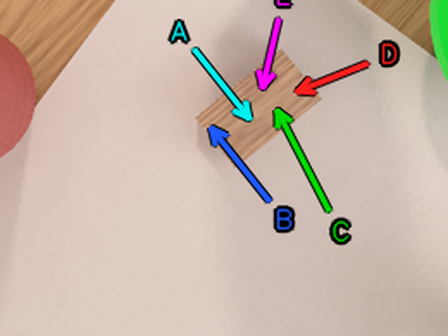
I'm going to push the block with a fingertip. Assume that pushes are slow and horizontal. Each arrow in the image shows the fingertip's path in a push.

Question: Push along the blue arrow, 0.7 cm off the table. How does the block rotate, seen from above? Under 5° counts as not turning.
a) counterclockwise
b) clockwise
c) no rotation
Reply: b
